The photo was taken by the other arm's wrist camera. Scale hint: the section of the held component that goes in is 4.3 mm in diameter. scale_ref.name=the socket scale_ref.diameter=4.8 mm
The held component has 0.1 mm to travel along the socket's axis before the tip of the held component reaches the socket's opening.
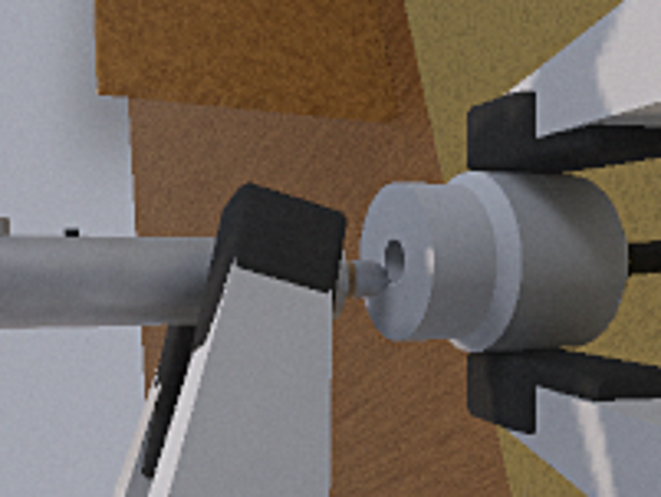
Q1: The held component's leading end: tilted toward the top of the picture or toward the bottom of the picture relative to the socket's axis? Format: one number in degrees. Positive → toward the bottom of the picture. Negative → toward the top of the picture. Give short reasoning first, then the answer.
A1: Leading end at (383, 278)
30 mm back along its center line: (113, 281)
If it were straight, that would be at (113, 281)
The difference has a component of 0.0 px toward the top of the picture
At about 10.04 px/mm, that's 0.0 / 10.04 = 0.0 mm
Its tail end leans asin(0.0 / 30) = 0° that way
So: 0
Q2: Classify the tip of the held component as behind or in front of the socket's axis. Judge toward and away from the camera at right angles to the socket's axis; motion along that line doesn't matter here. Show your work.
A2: Leading end at (383, 278), socket at (393, 261)
Gap along the axis ≈ 0.1 mm
Pushed straight in, it lands at (384, 278)
Its miss has a component of 9.1 px away from the viewer
Scale that way ≈ 4.2 px/mm
Offset = 9.1 / 4.2 = 2.2 mm
So: behind
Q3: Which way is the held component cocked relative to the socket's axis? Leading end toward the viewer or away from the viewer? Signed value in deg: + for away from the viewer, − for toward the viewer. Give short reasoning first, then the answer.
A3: If it were straight, the held component would be seen about 63° from end-on
It's seen about 63° from end-on
Its tail end leans 63 - 63 = 0°
So: 0
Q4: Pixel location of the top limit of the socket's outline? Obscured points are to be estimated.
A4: (393, 239)
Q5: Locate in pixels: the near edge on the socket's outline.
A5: (404, 261)
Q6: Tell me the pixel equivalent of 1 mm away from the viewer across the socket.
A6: 4.3
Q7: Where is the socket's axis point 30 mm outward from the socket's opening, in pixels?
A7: (118, 262)
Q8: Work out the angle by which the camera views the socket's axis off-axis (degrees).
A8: 62
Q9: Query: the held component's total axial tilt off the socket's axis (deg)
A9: 0
